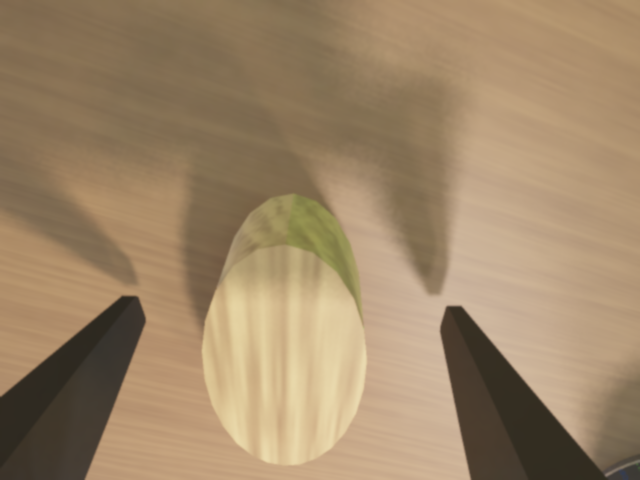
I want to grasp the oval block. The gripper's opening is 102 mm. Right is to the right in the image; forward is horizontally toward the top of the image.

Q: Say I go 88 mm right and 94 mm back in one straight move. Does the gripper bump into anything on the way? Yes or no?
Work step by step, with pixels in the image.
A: Path of the gripper's tip: (292, 312) to (484, 452)
Height above the table: 9 mm to 9 mm
After 34 mm, a finger hits the oval block at (210, 365).
Answer: Yes
